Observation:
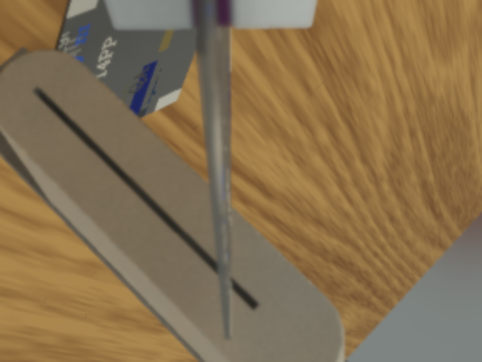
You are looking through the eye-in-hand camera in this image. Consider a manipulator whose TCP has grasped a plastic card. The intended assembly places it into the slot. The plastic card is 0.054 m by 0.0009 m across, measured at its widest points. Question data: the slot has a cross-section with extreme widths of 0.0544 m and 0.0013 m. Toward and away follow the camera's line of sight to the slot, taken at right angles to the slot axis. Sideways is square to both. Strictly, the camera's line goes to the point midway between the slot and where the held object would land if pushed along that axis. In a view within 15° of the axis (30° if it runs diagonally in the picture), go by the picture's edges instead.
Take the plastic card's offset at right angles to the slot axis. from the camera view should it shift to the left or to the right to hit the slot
to the left
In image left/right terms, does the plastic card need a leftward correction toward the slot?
Yes
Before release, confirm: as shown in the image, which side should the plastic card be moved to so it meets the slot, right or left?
Left
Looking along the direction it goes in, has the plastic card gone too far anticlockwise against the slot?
No
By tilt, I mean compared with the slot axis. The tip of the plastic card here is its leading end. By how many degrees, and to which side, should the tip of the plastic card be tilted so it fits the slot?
4.5° to the right
